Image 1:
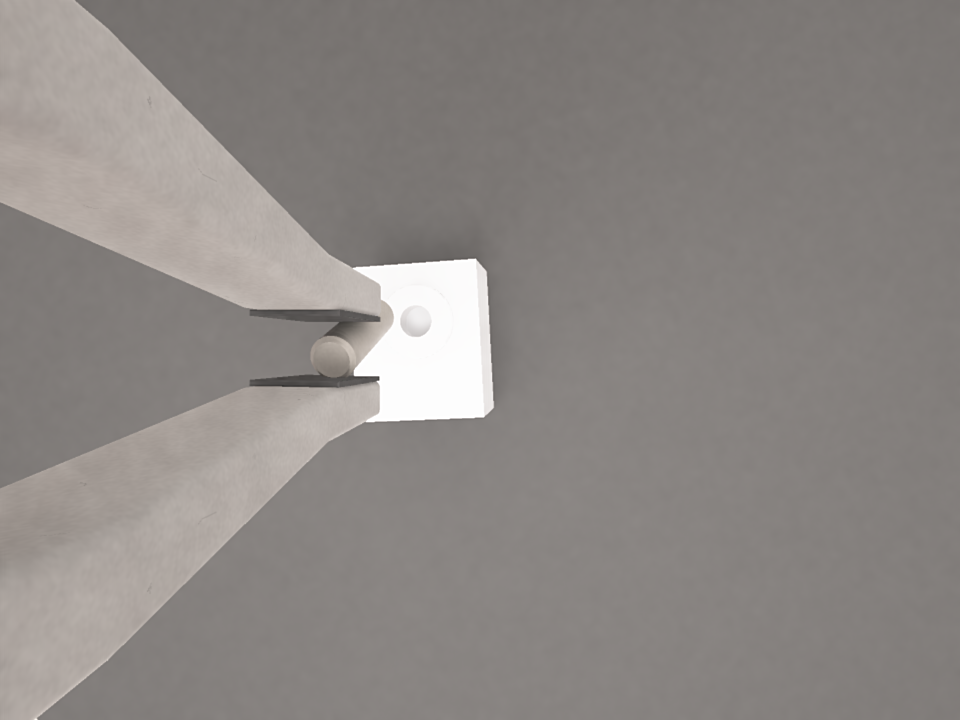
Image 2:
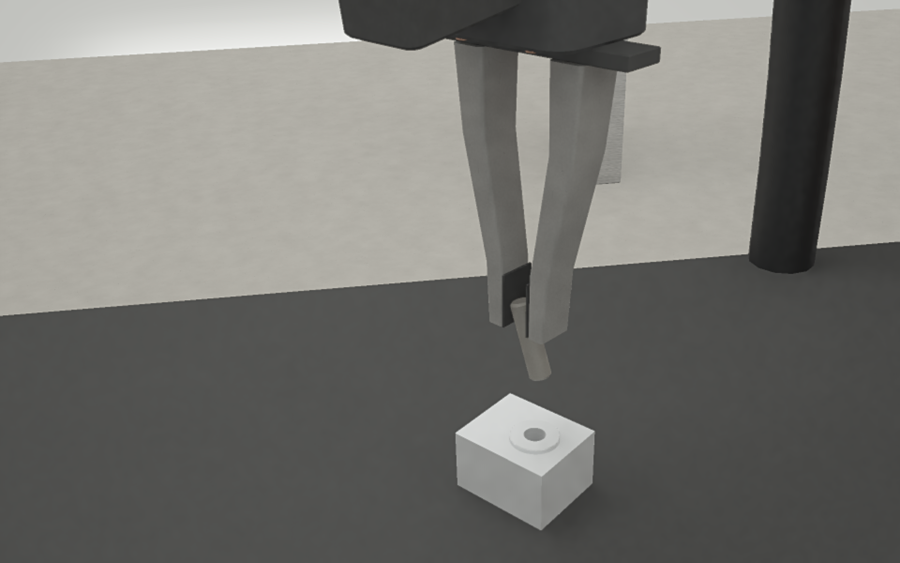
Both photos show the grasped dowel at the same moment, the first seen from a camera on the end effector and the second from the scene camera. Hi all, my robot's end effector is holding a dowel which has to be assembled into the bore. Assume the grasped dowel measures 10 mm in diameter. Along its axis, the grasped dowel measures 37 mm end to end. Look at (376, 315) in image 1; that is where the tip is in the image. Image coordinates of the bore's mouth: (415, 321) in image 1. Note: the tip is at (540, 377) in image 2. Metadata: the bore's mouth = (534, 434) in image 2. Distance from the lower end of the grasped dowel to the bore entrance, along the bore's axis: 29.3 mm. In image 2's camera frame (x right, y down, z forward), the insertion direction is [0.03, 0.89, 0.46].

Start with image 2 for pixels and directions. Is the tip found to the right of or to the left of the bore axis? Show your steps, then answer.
Tip at (540, 377), bore at (534, 434)
Gap along the axis ≈ 29.3 mm
Pushed straight in, it lands at (540, 430)
Its miss has a component of 5.6 px to the right
Scale that way ≈ 2.2 px/mm
Offset = 5.6 / 2.2 = 2.5 mm
Final answer: Right
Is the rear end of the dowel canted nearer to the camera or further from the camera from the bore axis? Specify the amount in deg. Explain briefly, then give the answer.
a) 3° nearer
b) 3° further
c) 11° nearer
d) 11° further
If it were straight, the dowel would be seen about 57° from end-on
It's seen about 68° from end-on
Its rear end leans 68 - 57 = 11° further from the camera, so its tip points nearer to the camera
Final answer: d
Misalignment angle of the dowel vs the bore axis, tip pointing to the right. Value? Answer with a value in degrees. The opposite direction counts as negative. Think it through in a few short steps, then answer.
Tip at (540, 377)
30 mm back along its center line: (524, 314)
If it were straight, that would be at (541, 318)
The difference has a component of 17.3 px to the left
At about 2.33 px/mm, that's 17.3 / 2.33 = 7.4 mm
Its rear end leans asin(7.4 / 30) = 14° that way, so its tip points to the right
Final answer: +14
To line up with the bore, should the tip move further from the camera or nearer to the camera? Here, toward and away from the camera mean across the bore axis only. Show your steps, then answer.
Image 2: tip at (540, 377), bore at (534, 434)
Image 1: tip at (376, 315), bore at (415, 321)
Let g be the gap along the axis, d the offset away from image 2's camera, and s the offset to the right in image 2
s ≈ 2.5 mm
In image 2 it looks 25.1 mm out along the axis: 0.8 g + 0.6 d = 25.1
In image 1 it looks 0.6 mm across the axis (down is positive): 0.78 d - 0.63 s = 0.6
Solving: g = 29.3 mm, d = 2.8 mm
Final answer: Nearer
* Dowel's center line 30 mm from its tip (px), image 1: (341, 350)
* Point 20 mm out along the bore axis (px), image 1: (399, 317)
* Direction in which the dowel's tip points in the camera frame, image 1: [0.10, -0.32, 0.94]
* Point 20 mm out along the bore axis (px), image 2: (535, 398)
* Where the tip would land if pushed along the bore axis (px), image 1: (403, 320)
